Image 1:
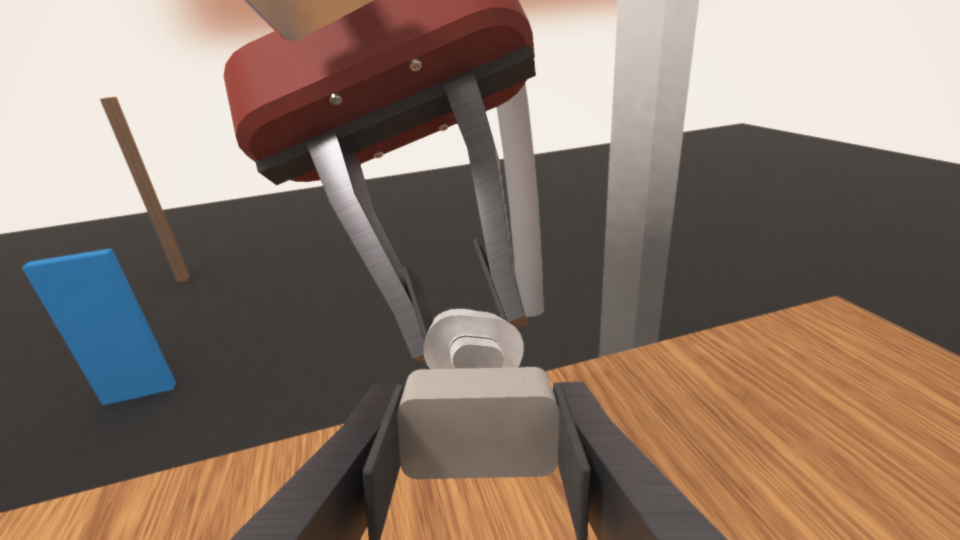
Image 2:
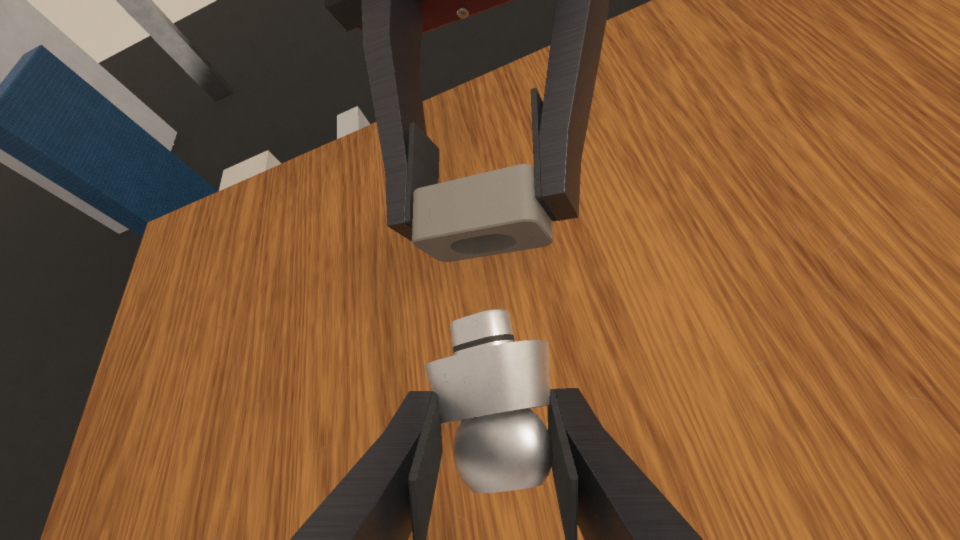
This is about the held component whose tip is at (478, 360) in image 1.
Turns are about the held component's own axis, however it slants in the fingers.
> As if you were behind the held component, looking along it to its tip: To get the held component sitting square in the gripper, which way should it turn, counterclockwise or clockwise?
Clockwise
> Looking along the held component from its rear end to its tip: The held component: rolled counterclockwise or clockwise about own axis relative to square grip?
Counterclockwise
